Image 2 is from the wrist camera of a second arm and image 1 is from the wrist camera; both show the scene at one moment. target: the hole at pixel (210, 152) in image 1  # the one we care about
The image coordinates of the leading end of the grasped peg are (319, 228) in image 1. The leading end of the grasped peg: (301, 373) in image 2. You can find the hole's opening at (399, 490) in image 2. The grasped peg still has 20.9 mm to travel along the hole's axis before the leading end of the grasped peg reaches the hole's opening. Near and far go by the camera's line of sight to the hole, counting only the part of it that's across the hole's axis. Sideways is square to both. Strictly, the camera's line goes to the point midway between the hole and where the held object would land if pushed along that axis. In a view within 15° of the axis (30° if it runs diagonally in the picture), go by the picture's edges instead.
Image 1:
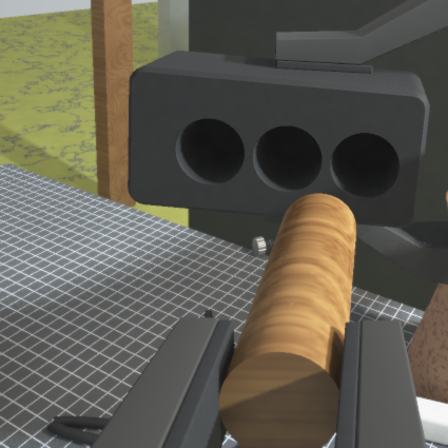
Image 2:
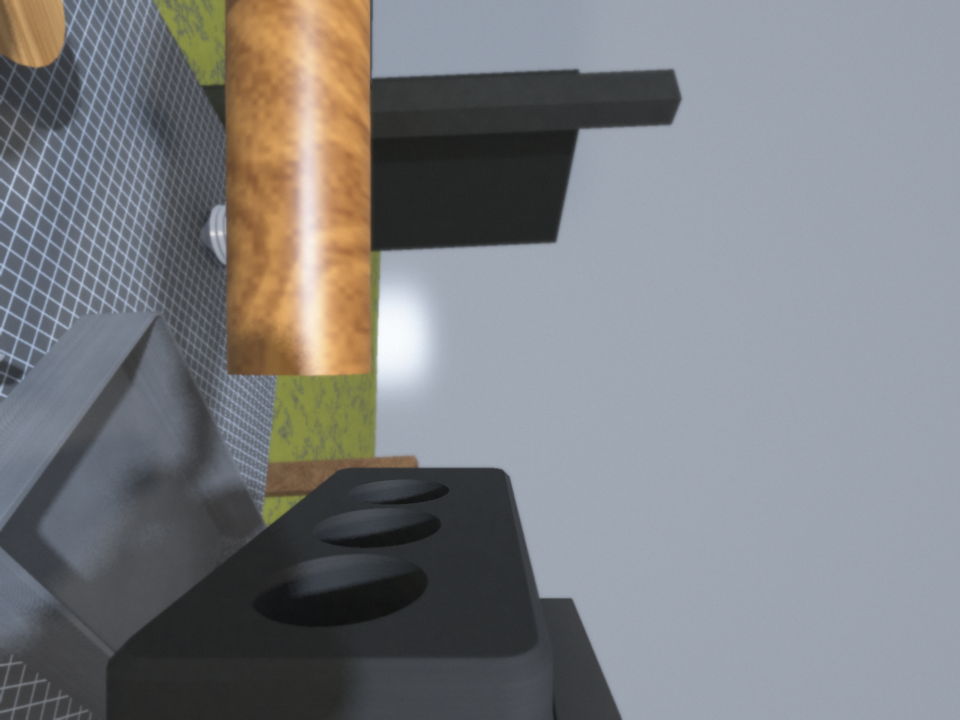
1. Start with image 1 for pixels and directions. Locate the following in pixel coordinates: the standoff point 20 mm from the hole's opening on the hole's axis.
(182, 183)
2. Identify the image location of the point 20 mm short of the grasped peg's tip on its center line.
(307, 280)
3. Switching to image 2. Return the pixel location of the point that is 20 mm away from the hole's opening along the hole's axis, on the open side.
(399, 373)
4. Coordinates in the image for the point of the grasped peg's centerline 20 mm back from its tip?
(300, 199)
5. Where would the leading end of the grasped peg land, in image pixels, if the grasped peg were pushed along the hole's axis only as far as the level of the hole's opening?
(301, 553)
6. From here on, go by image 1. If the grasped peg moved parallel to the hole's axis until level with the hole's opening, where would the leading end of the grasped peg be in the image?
(327, 189)
